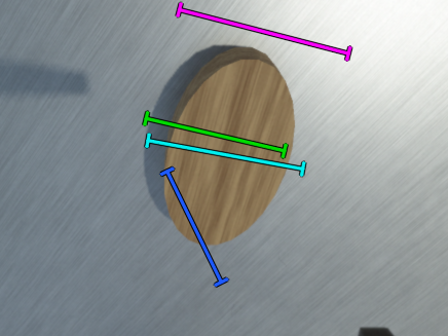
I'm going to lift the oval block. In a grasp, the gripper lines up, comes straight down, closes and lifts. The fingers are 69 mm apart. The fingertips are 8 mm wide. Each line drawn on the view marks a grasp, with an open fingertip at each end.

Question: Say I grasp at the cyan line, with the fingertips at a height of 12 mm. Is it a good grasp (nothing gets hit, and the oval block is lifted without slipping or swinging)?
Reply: Yes
